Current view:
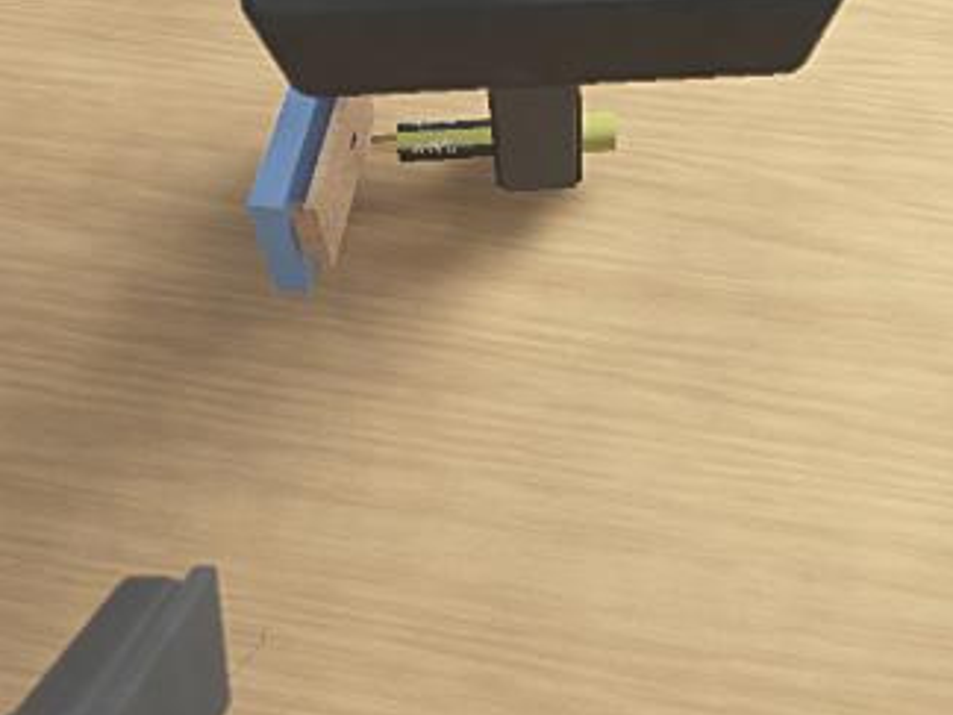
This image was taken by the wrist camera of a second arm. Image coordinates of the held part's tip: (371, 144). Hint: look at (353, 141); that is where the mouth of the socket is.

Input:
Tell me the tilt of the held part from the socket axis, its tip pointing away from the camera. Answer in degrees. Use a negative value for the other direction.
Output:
-6

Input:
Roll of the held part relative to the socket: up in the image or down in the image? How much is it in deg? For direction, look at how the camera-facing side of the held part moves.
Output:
Unclear from this view: probably between 73 deg up and 11 deg up. A closer look or another angle would help.

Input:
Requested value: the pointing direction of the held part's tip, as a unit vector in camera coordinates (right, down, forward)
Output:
[-1.00, 0.06, -0.07]

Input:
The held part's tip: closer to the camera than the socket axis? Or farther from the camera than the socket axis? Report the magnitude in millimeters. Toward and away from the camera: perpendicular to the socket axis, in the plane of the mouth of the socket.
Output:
Hard to tell from this view: somewhere between 4.0 mm closer and 8.0 mm farther. I'd look again from closer, or from another side.

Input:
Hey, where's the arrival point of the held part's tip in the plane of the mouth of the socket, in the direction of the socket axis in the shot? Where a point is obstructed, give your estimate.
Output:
(356, 143)

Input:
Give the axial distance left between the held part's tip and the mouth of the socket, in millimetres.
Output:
3.9
